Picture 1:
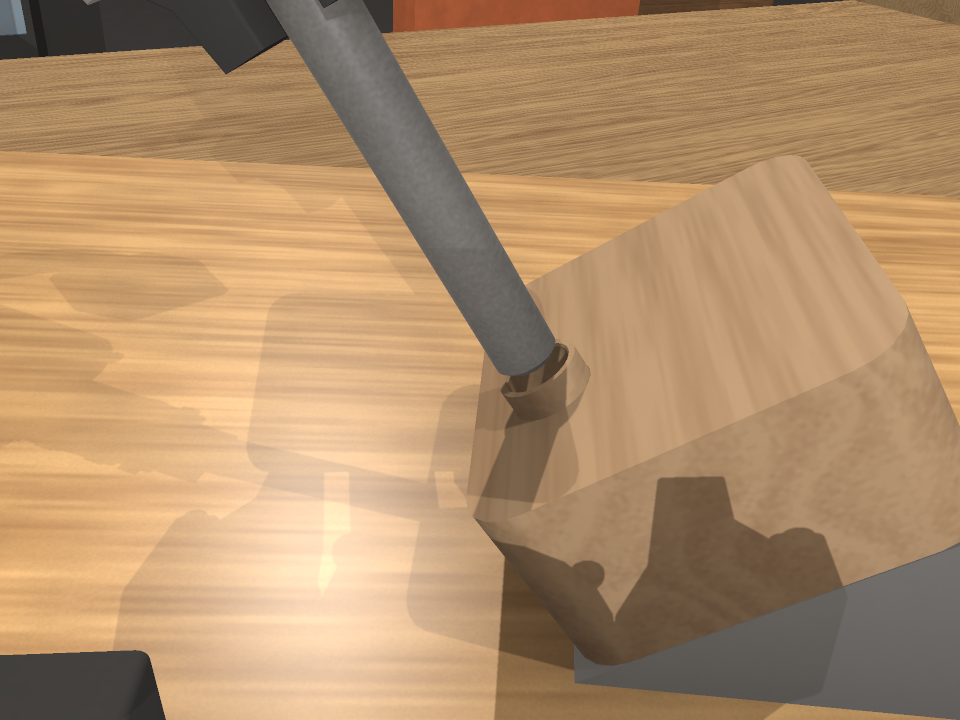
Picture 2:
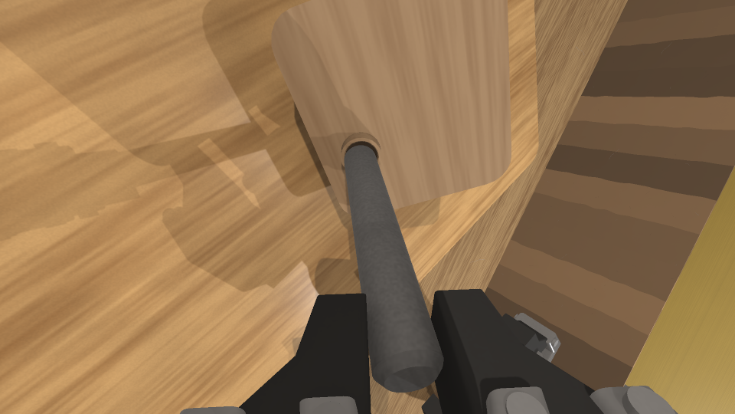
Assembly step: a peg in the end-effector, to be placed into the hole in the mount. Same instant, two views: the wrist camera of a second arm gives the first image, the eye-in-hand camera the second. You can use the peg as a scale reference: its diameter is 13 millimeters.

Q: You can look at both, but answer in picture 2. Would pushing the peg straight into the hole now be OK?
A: Not yet. Swing the peg's rear end 5 deg to the left, pivoting on its tip. Shift the peg 0.08 cm to the right and 0.05 cm further from the camera. Then guide it straight in.
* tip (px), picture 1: (529, 360)
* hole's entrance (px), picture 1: (536, 367)
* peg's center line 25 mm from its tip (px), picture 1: (469, 259)
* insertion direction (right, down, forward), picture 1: [0.53, 0.74, 0.42]
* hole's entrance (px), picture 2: (361, 157)
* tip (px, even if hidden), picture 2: (359, 158)
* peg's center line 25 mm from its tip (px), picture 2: (367, 190)
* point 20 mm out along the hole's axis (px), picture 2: (362, 180)
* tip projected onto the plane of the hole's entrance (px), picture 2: (359, 156)
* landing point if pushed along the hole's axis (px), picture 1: (534, 366)
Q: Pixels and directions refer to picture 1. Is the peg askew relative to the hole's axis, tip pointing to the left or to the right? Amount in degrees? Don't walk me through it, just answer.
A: left, 3 deg
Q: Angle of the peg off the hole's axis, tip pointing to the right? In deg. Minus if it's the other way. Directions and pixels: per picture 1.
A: -3
